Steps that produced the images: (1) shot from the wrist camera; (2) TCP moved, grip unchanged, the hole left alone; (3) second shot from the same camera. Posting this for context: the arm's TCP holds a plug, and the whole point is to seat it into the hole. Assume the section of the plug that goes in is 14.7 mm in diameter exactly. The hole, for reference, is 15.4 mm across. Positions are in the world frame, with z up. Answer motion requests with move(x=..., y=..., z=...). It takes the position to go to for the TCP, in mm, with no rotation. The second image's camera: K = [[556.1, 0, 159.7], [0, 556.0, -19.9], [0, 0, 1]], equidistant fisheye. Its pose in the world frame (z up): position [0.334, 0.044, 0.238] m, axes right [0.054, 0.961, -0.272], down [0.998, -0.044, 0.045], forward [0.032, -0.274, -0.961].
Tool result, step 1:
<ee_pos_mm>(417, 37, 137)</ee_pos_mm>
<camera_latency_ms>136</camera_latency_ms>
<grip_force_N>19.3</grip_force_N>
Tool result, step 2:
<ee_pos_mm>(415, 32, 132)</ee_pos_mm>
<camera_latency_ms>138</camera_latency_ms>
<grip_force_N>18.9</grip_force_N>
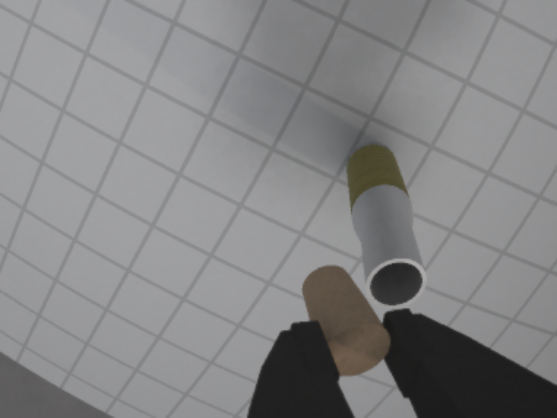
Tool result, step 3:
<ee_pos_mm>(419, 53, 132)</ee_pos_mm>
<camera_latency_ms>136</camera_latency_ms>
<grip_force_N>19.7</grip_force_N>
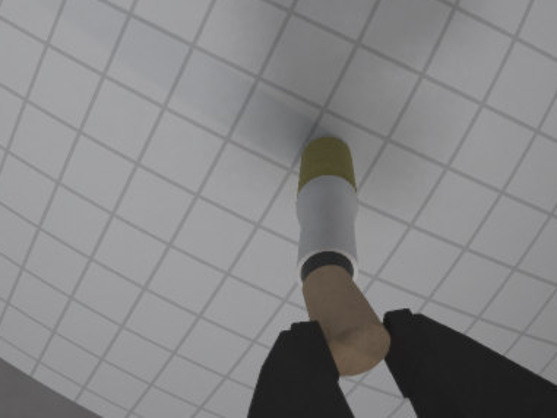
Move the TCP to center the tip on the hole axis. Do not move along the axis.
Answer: move(x=424, y=53, z=132)

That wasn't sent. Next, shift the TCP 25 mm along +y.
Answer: move(x=419, y=78, z=132)

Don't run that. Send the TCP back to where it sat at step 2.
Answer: move(x=415, y=32, z=132)

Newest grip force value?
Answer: 19.7 N
